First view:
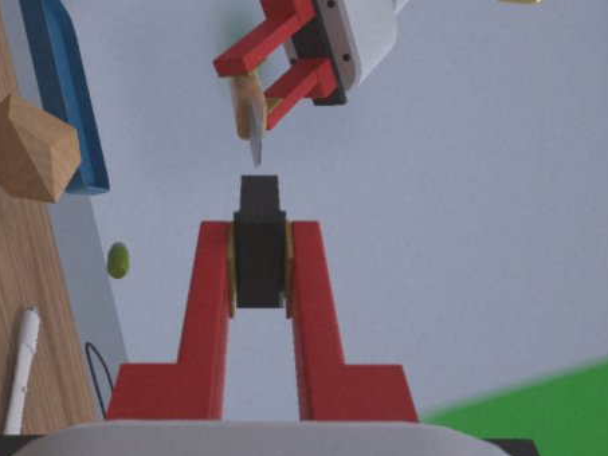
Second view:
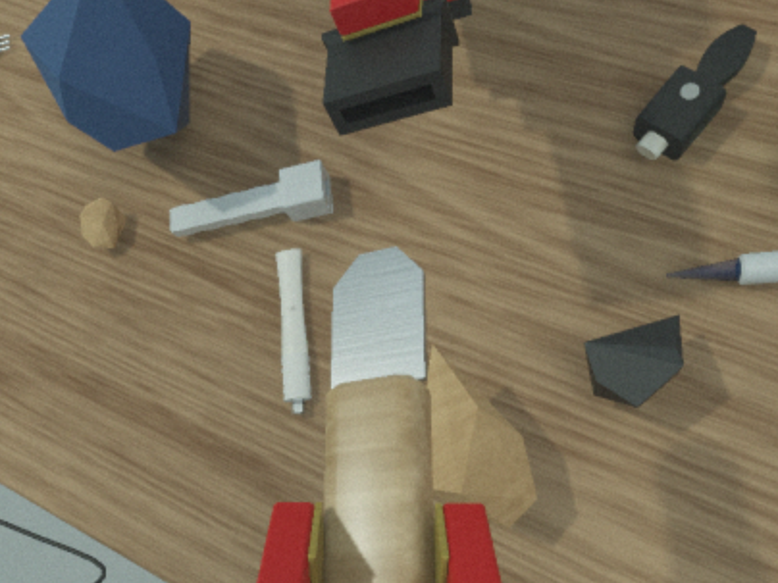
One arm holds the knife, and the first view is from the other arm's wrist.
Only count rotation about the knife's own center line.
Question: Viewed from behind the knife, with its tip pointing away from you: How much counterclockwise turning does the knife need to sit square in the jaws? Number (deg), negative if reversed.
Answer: -21.9
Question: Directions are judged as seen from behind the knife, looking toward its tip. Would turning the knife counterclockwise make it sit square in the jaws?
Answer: no
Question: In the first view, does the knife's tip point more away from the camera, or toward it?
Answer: toward
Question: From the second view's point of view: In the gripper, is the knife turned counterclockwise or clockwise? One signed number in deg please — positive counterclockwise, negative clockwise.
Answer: 21.9
